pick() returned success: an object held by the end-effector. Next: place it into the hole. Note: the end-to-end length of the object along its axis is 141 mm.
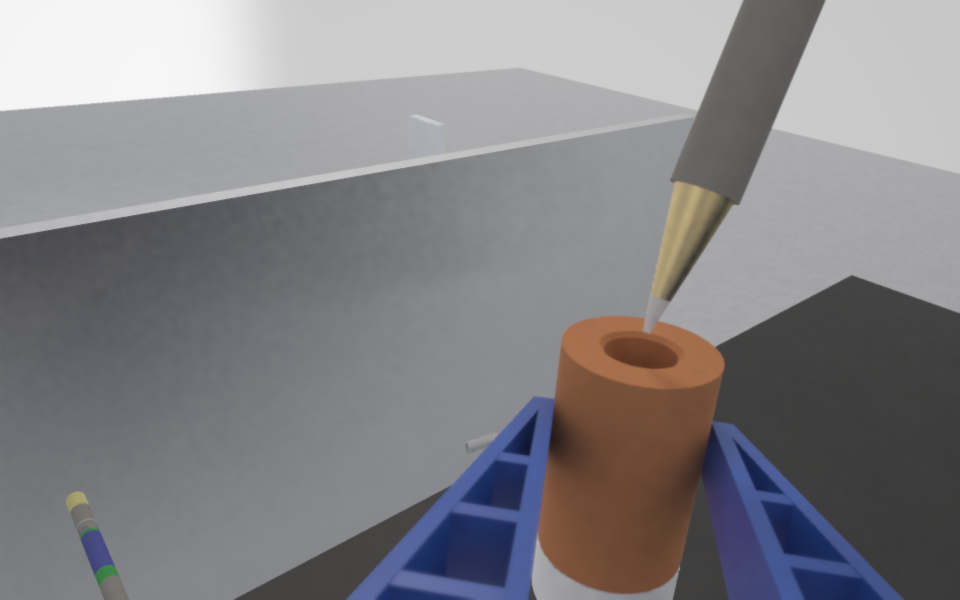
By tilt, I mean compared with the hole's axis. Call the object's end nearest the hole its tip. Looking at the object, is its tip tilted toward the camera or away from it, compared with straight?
toward
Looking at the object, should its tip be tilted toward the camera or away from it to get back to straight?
away
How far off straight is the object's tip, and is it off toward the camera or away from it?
18°, toward the camera
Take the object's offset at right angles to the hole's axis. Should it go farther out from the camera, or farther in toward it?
Farther out from the camera, 3 mm.
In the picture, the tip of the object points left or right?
left
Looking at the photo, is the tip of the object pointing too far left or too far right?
It's pointing too far left.
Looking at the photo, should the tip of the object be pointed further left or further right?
It should be pointed further right.
